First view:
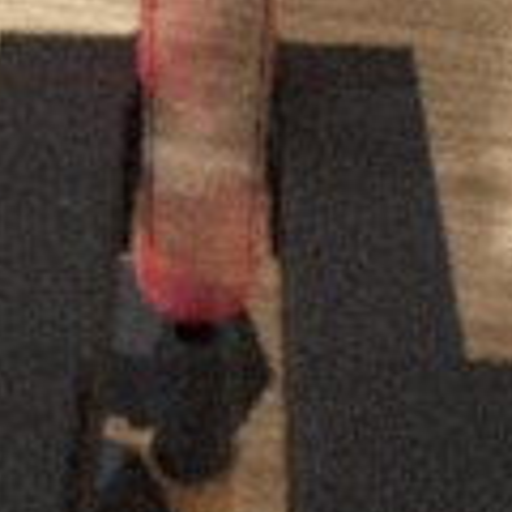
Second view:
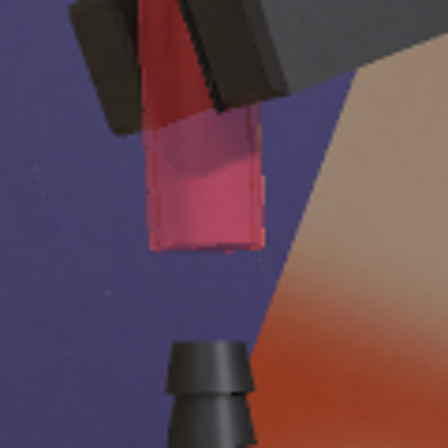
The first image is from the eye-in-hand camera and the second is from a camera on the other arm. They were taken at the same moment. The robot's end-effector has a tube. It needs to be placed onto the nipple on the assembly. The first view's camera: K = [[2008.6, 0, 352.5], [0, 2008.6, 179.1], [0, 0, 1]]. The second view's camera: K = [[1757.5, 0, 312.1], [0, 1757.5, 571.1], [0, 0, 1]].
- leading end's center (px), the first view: (198,273)
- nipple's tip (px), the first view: (196,329)
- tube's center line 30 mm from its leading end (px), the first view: (206,85)
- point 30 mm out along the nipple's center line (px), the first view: (201,157)
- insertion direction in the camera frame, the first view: [-0.08, 0.64, 0.76]
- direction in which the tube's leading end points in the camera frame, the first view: [-0.08, 0.65, 0.75]
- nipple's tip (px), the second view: (208,341)
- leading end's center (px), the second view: (207,249)
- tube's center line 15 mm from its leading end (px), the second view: (201,116)
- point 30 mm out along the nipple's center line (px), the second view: (201,75)
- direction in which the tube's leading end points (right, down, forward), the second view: [0.03, 0.99, 0.13]
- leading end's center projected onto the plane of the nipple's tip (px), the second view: (209,341)
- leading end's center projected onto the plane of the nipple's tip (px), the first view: (196,330)
